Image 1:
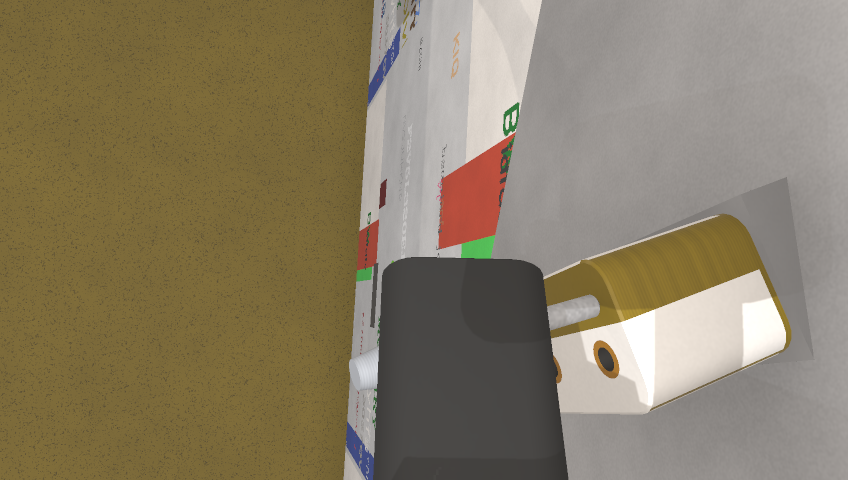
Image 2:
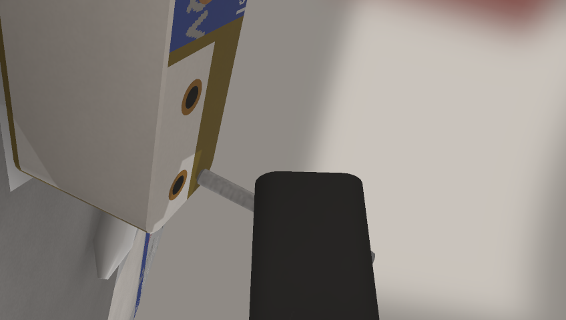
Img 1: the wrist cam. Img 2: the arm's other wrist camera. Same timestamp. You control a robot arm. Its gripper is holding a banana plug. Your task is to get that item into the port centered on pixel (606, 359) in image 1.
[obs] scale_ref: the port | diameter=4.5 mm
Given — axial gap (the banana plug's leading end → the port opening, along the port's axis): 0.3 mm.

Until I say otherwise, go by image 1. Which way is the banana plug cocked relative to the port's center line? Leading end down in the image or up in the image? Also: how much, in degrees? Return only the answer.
3° down
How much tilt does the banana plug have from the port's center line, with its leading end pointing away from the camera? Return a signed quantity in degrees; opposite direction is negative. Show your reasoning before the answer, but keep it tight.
If it were straight, the banana plug would be seen about 59° from end-on
It's seen about 52° from end-on
Its tail end leans 59 - 52 = 7° towards the camera, so its leading end points away from the camera
So: 7
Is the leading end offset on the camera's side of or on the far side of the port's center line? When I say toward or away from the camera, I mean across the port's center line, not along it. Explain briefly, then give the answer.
Image 1: leading end at (594, 305), port at (606, 359)
Image 2: leading end at (199, 175), port at (178, 185)
Let g be the gap along the axis, d the offset away from image 1's camera, and s the offset downward in image 1
s ≈ -9.5 mm
In image 1 it looks -2.2 mm out along the axis: 0.86 g + 0.51 d + 0.02 s = -2.2
In image 2 it looks 3.4 mm out along the axis: 0.95 g - 0.24 d - 0.21 s = 3.4
Solving: g = 0.3 mm, d = -4.5 mm
So: camera's side
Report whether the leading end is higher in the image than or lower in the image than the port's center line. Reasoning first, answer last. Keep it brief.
Leading end at (594, 305), port at (606, 359)
Gap along the axis ≈ 0.3 mm
Pushed straight in, it lands at (596, 304)
Its miss has a component of 54.8 px up in the image
Scale that way ≈ 5.79 px/mm
Offset = 54.8 / 5.79 = 9.5 mm
So: higher
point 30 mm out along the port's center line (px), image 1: (456, 419)
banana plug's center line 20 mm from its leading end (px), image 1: (498, 332)
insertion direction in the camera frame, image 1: [0.91, -0.27, 0.32]
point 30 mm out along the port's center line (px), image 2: (307, 245)
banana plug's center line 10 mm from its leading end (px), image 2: (237, 194)
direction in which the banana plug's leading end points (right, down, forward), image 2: [-0.89, -0.45, 0.02]
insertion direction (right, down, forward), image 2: [-0.91, -0.40, 0.13]
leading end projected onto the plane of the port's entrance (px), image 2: (198, 174)
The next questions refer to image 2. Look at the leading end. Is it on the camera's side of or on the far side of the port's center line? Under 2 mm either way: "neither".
far side
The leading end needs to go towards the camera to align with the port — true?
yes
